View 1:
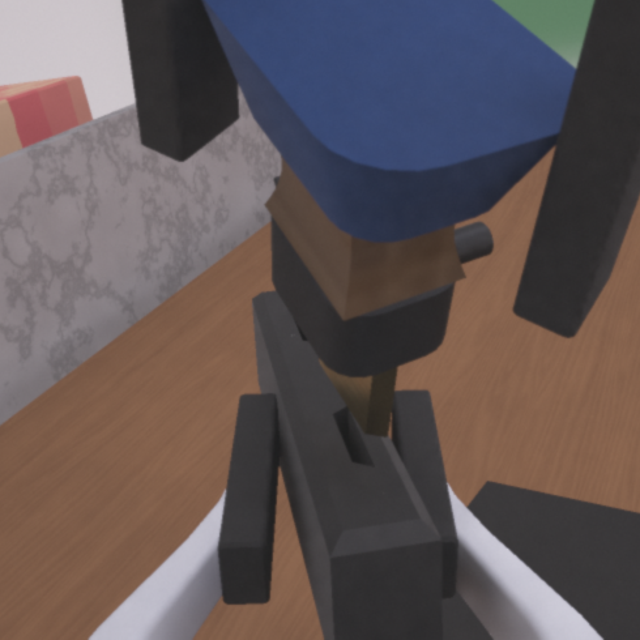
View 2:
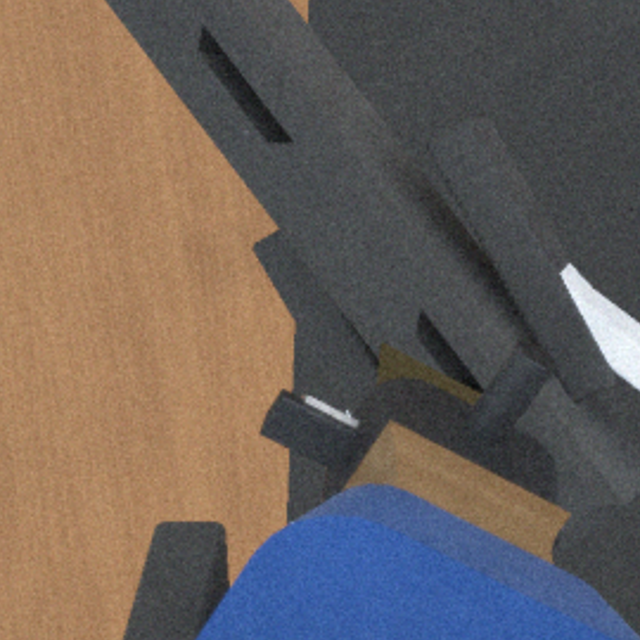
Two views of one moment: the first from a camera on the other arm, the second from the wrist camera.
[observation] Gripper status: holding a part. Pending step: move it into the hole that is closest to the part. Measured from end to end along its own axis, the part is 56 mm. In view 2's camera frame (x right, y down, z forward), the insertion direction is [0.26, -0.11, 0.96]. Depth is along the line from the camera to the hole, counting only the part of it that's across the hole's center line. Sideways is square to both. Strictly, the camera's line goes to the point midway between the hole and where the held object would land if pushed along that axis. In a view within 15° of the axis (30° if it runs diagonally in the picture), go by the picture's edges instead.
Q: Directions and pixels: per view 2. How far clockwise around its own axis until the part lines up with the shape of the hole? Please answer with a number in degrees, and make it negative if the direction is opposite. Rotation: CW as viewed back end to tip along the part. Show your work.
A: Across its tip, its midline runs from [381, 351] to [502, 415]
Matched to the hole, that would run from [394, 337] to [489, 428]
So it's rolled about 16° counterclockwise
Answer: +16
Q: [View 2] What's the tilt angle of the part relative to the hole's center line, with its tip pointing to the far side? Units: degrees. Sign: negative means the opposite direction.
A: +6
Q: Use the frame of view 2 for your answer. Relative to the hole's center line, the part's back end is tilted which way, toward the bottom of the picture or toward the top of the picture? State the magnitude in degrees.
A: Down, 26°
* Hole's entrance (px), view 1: [351, 435]
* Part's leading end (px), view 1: [348, 394]
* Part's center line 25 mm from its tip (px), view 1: [359, 264]
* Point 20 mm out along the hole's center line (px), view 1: [345, 301]
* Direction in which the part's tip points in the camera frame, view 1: [-0.05, 0.70, 0.71]
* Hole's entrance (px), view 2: [459, 375]
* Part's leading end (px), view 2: [442, 383]
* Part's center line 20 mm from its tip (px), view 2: [441, 477]
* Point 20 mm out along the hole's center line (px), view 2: [403, 401]
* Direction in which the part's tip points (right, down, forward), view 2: [-0.04, -0.45, 0.89]
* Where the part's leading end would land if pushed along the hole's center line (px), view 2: [459, 376]
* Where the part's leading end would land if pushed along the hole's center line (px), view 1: [350, 435]
